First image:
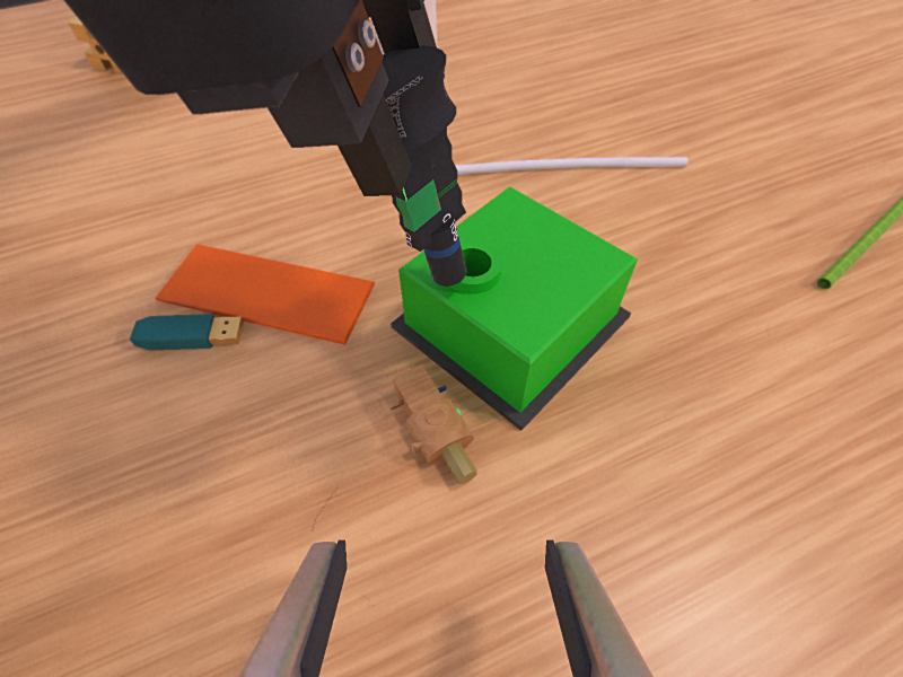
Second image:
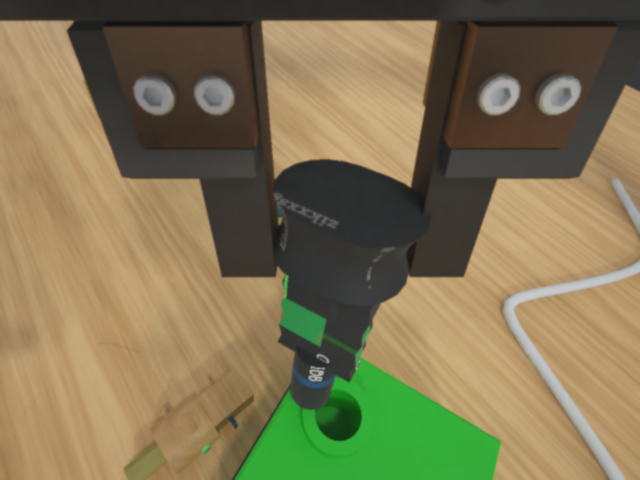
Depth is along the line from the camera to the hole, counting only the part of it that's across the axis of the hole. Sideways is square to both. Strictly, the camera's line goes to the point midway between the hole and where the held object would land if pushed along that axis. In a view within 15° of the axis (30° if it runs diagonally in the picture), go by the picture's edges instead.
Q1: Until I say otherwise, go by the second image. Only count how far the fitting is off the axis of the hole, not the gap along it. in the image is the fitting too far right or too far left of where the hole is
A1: too far left
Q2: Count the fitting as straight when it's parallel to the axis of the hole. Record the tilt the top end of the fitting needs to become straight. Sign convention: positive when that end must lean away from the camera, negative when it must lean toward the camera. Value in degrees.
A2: -10°
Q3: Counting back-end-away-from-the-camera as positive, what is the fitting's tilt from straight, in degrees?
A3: 10 degrees
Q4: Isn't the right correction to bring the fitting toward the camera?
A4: Yes
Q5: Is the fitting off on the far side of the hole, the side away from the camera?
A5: Yes
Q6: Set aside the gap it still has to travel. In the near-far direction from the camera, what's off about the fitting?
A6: It's too far from the camera.
